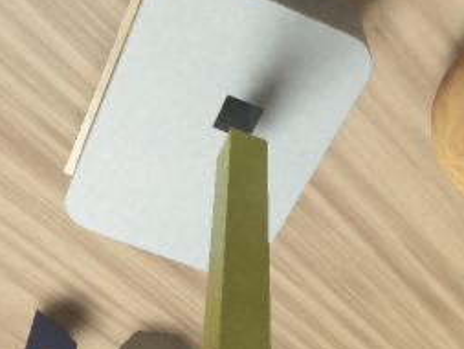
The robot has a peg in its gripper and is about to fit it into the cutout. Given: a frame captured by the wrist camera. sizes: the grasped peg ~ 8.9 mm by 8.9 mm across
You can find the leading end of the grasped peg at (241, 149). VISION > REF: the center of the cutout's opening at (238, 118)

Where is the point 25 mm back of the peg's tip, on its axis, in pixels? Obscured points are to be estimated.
(239, 214)
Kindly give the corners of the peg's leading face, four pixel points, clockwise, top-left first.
(230, 127), (267, 140), (252, 170), (216, 158)
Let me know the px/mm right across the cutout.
4.3
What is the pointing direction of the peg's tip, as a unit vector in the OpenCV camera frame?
[0.03, -0.56, 0.83]
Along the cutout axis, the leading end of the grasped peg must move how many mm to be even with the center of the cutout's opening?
7.6 mm
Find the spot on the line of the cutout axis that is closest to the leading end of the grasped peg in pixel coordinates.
(237, 134)
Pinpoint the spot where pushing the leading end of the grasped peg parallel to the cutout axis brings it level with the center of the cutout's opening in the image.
(242, 133)
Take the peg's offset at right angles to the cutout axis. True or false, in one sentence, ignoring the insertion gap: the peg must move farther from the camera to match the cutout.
False, it must not move farther from the camera.
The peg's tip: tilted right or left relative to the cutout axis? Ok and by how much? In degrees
0°
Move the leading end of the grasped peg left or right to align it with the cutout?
Left
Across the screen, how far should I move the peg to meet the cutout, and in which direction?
1.1 mm to the left
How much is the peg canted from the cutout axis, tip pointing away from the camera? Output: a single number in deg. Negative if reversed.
-1
